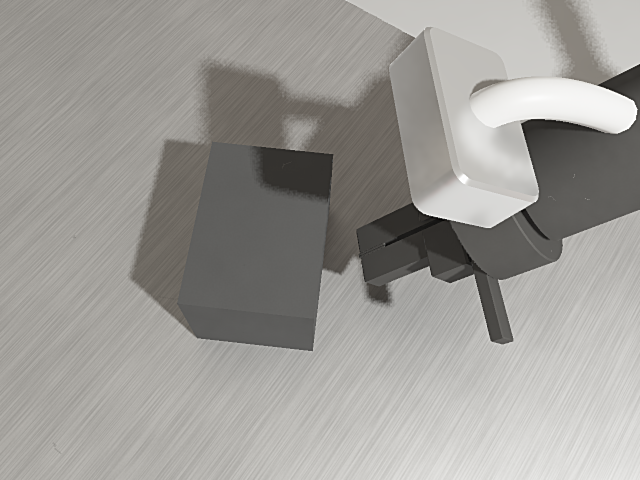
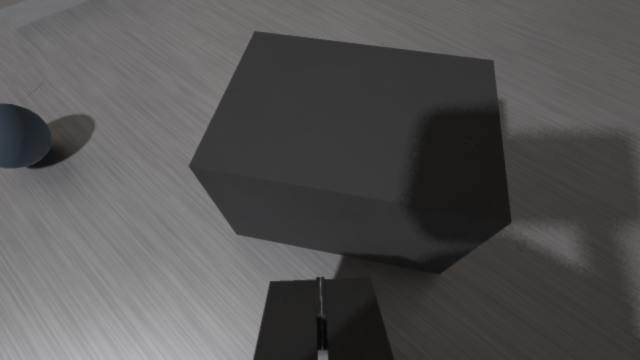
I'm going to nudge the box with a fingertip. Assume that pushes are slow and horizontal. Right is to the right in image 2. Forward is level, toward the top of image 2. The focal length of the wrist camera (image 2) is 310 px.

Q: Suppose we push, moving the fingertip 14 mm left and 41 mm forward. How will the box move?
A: It slides, and turns clockwise by about 20° (seen from above).

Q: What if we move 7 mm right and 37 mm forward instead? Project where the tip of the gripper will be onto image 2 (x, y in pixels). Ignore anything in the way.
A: (340, 184)

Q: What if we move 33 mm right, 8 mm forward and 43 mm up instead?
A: (490, 208)
